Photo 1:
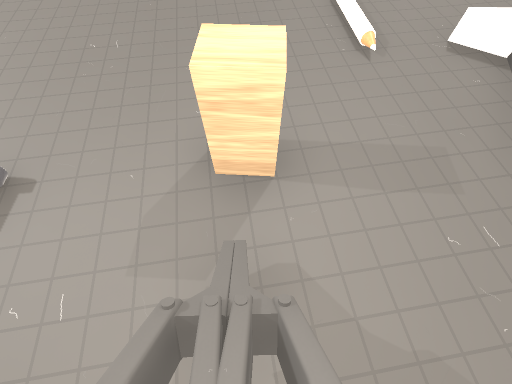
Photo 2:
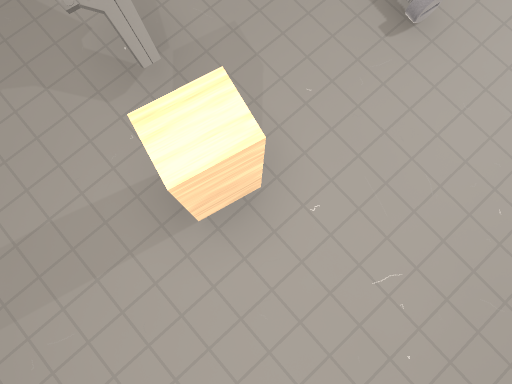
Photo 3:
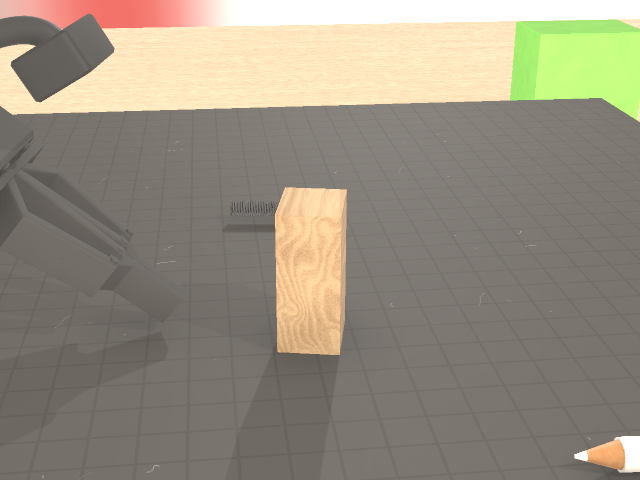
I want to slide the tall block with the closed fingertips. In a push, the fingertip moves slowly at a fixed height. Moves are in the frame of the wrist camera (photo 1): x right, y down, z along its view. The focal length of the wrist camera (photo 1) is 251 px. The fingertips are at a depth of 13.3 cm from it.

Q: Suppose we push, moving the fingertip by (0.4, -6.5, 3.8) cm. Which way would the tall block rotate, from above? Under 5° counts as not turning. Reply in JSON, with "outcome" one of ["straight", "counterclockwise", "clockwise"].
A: {"outcome": "straight"}
